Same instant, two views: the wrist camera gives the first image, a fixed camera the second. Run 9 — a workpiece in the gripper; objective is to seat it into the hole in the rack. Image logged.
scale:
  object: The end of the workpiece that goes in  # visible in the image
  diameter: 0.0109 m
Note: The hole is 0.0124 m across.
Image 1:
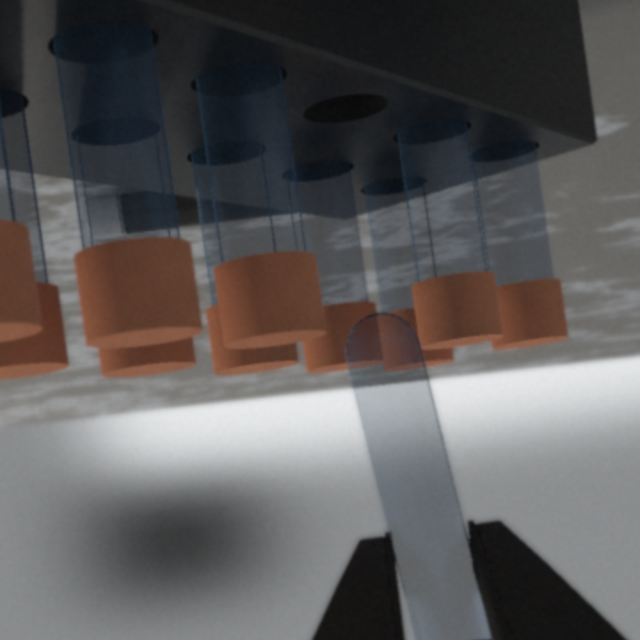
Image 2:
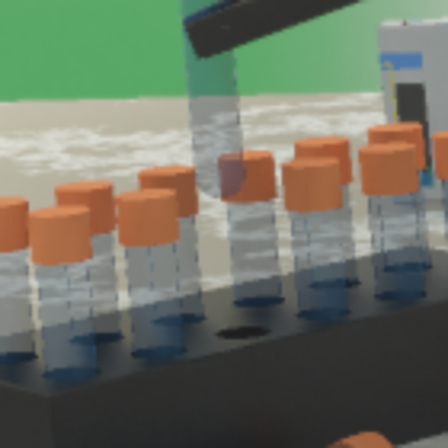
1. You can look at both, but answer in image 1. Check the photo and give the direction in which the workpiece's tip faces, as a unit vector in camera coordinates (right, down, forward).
[-0.24, -0.97, 0.00]
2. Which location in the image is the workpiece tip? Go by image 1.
(373, 314)
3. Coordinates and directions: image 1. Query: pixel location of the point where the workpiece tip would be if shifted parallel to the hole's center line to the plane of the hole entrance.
(345, 113)
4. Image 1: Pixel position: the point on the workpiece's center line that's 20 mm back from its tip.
(407, 449)
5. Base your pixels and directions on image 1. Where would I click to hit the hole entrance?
(345, 108)
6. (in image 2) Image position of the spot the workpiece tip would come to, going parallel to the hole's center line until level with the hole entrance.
(234, 333)
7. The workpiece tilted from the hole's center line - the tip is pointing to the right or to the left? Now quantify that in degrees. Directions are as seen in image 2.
0°
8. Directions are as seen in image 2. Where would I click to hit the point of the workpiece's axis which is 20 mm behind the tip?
(214, 106)
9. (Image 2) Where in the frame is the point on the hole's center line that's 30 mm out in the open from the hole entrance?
(230, 193)
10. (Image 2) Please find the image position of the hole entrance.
(243, 332)
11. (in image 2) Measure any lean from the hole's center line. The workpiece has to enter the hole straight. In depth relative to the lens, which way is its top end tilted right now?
Toward the lens
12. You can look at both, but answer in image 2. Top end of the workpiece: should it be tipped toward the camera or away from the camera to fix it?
away
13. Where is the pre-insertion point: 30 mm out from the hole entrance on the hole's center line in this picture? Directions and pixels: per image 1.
(375, 318)
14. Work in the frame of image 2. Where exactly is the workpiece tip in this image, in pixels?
(221, 197)
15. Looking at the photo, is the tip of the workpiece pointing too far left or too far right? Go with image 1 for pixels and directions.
It's pointing too far left.
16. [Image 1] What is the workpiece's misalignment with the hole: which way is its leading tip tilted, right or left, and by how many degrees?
Left, 6 degrees
